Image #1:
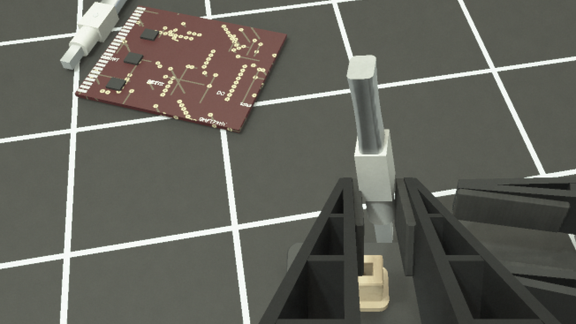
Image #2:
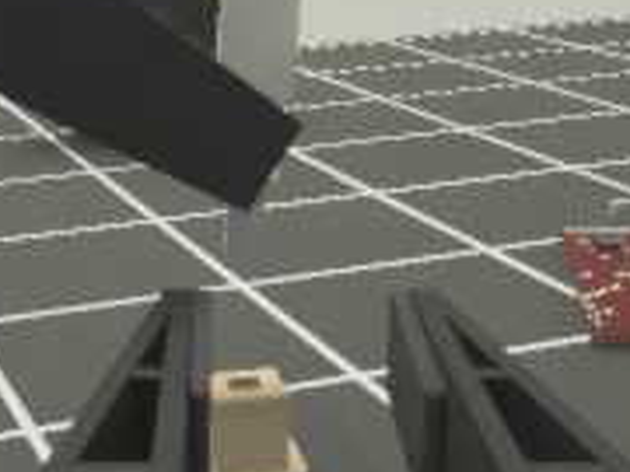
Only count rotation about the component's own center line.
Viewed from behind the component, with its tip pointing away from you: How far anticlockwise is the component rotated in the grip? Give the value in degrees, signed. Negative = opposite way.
-7.3
